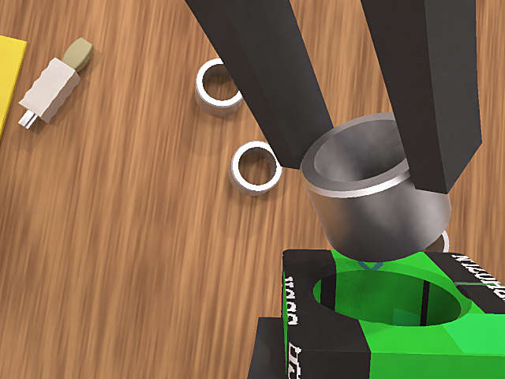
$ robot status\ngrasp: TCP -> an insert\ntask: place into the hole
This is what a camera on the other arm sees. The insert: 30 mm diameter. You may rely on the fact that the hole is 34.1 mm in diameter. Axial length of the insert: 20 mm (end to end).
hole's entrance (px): (384, 288)
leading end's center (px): (385, 215)
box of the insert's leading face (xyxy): [325, 176, 451, 262]
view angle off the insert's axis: 48.8°
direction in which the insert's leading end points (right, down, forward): [0.40, 0.75, 0.53]
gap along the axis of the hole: 16.9 mm
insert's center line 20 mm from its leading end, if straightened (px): (390, 132)
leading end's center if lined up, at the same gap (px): (389, 219)
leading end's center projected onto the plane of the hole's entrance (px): (380, 281)
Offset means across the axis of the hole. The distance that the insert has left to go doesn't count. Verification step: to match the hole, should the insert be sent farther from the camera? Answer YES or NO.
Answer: NO
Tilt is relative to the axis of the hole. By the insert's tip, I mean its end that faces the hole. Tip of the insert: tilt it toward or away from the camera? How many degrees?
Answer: Toward, 29.6°
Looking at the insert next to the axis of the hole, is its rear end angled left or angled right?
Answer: left
